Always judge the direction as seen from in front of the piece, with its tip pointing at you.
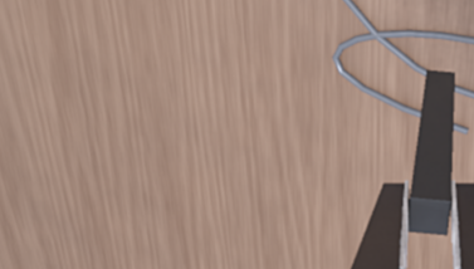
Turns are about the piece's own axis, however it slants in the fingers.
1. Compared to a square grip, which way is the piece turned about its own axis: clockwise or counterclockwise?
Counterclockwise
